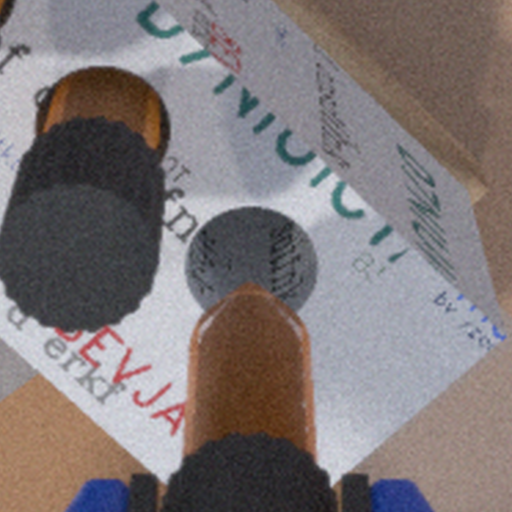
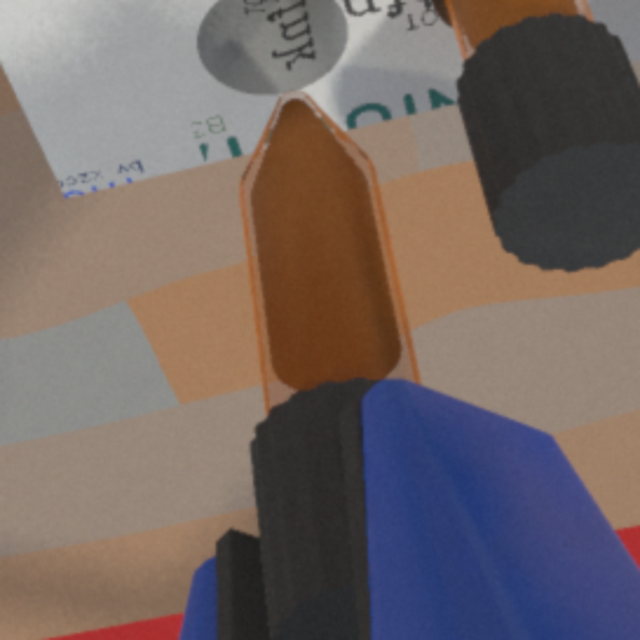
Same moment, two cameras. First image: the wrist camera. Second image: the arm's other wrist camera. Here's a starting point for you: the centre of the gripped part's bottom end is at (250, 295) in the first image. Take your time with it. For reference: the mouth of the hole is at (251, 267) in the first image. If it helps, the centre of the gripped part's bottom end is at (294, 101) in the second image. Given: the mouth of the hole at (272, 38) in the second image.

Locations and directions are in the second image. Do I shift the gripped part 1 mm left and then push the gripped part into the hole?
Yes. It's already straight, so go ahead.
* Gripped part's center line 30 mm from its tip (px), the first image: (249, 495)
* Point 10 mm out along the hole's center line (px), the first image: (251, 321)
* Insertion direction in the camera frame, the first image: [0.00, -0.24, 0.97]
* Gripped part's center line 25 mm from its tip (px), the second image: (336, 355)
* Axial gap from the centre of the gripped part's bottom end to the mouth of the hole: 7 mm
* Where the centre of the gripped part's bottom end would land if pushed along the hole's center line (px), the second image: (284, 42)
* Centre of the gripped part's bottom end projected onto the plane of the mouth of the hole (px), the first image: (250, 257)
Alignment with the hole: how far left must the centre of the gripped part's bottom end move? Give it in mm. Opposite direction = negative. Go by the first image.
0
